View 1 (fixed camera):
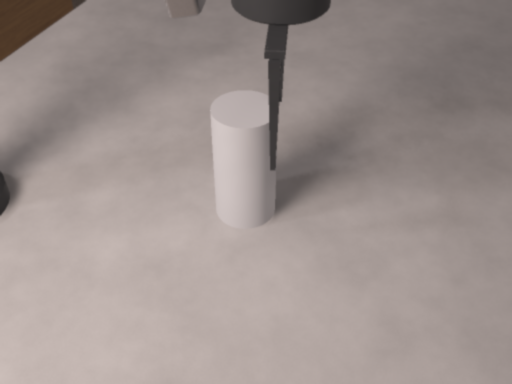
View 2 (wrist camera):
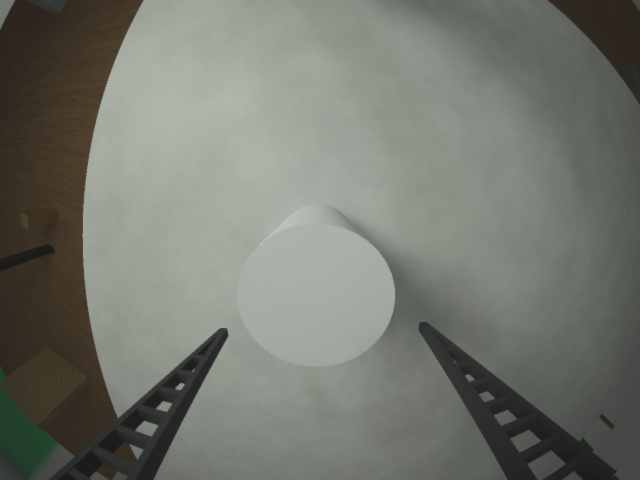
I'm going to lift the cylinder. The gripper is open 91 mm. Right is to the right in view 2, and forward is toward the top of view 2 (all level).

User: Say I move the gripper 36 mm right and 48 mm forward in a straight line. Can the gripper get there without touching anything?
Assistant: No
